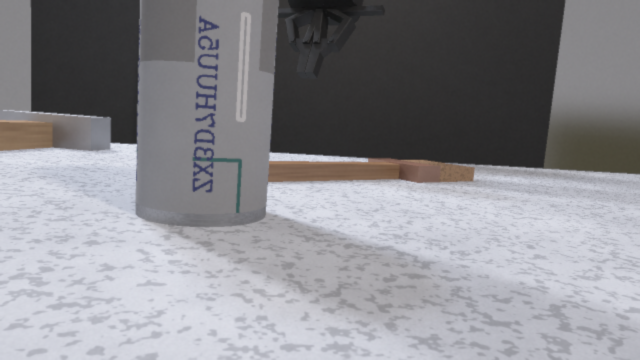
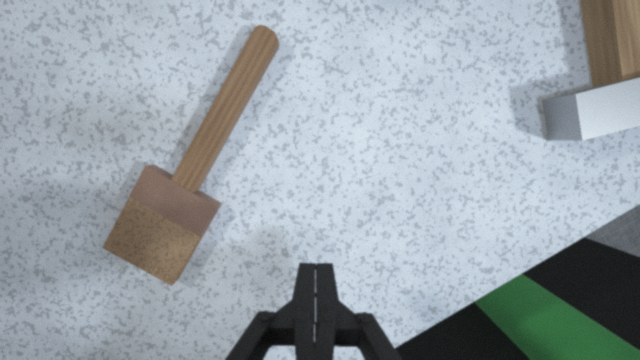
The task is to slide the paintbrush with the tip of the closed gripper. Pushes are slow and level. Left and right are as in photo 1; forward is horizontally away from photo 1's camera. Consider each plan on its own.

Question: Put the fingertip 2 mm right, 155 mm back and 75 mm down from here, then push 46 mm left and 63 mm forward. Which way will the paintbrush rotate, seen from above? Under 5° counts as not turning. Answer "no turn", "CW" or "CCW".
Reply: CW

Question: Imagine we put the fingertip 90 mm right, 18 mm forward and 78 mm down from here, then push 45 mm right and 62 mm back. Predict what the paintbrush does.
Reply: It slides, and turns clockwise by about 25° (seen from above).

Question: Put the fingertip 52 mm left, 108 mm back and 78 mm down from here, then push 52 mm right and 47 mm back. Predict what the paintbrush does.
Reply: It slides, and turns counterclockwise by about 15° (seen from above).

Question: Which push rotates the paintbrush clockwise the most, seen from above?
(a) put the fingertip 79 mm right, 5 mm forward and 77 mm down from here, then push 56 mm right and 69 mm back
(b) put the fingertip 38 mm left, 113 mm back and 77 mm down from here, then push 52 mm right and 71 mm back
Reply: (a)

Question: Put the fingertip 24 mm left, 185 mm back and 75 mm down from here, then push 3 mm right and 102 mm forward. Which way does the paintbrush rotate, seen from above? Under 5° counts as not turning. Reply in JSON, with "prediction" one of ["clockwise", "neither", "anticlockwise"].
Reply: {"prediction": "clockwise"}

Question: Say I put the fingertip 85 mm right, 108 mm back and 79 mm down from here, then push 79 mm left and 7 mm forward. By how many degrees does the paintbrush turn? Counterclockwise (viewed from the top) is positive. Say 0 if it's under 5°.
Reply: -18

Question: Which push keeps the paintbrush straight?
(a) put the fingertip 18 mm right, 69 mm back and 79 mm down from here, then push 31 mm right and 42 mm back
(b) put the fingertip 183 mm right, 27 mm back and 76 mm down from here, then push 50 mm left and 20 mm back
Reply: (b)

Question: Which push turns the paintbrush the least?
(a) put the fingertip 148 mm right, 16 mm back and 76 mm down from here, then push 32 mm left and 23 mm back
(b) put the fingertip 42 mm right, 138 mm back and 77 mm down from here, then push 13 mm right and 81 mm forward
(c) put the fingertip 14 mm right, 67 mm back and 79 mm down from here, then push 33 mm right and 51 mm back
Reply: (a)

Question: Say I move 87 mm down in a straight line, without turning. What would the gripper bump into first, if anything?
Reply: The table
